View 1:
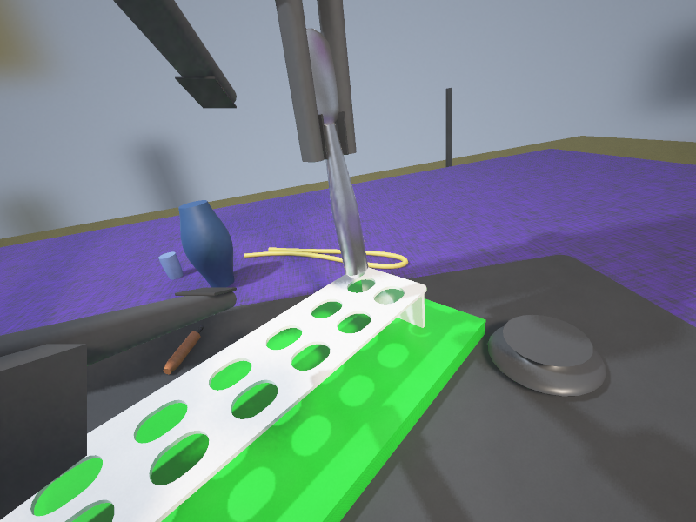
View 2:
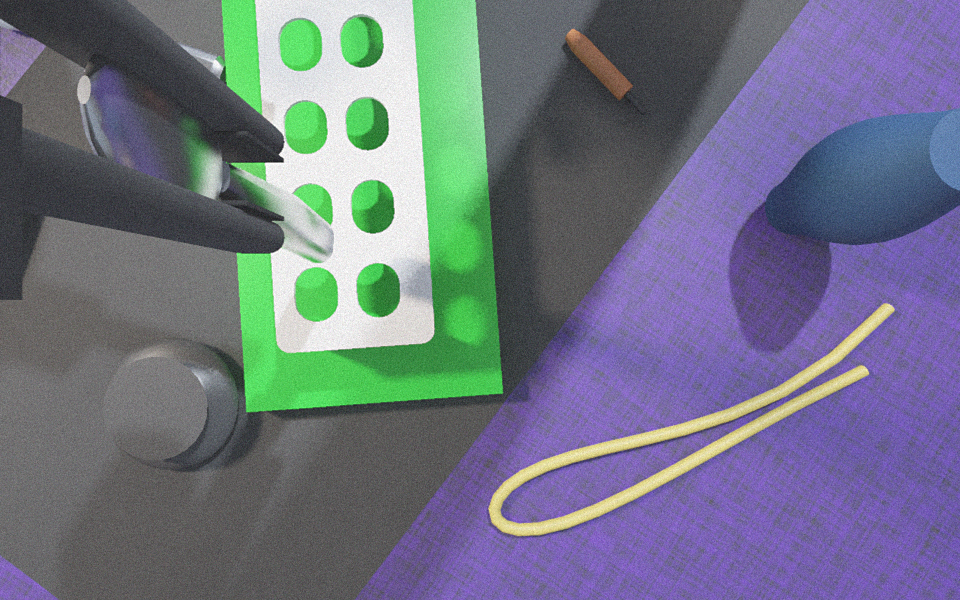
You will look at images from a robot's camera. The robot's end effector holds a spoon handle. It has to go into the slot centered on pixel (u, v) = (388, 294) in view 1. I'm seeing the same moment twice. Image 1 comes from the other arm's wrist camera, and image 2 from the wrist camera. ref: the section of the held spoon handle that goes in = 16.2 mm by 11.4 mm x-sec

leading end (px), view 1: (357, 274)
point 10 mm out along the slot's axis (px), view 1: (387, 282)
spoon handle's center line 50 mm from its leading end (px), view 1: (342, 199)
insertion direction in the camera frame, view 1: [0.14, 0.89, 0.44]
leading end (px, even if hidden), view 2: (320, 243)
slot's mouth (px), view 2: (316, 294)
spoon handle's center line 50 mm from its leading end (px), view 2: (277, 215)
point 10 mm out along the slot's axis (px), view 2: (309, 293)
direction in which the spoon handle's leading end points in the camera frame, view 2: [-0.06, 0.05, 1.00]
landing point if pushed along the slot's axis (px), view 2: (335, 250)
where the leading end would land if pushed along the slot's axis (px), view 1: (361, 303)
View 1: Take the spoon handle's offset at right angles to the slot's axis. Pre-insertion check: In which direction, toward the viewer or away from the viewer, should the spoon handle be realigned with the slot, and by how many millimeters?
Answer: Away from the viewer, 6.7 mm
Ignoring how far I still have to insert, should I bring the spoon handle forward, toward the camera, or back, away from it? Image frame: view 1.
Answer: I should bring it back.
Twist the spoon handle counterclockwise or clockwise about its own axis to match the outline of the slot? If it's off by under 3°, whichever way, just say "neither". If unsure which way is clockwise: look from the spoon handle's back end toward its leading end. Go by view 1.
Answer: counterclockwise
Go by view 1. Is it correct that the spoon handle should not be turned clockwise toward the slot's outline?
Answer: Yes
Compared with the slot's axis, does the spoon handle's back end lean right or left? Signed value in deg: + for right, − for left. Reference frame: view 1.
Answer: -2
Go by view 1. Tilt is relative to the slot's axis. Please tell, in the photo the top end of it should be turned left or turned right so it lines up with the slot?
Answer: right
